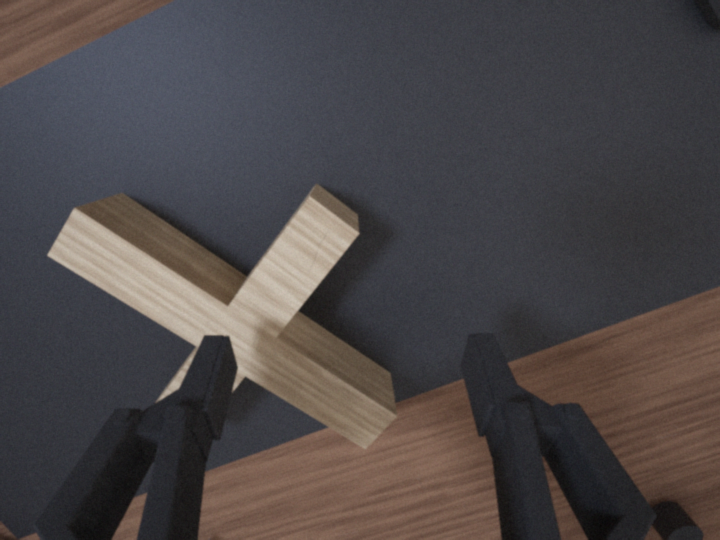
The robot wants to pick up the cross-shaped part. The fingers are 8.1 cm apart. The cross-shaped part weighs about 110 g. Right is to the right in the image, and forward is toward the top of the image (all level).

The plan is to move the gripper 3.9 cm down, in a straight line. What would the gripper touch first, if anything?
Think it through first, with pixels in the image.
Path of the gripper's tip: (349, 350) to (349, 305)
Height above the table: 5.3 cm to 1.4 cm
After 1.8 cm, a finger hits the cross-shaped part at (243, 343).
Answer: The cross-shaped part

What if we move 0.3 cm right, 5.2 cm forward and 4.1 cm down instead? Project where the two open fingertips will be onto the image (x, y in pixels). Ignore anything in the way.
(255, 183) and (456, 184)

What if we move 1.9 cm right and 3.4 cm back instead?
(293, 430) and (505, 427)

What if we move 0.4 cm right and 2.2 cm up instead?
(227, 389) and (495, 387)

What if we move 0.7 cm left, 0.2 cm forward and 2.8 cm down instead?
(234, 311) and (430, 310)

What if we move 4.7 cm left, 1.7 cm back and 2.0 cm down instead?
(134, 363) and (333, 362)

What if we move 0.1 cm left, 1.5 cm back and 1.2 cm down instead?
(243, 368) and (450, 366)
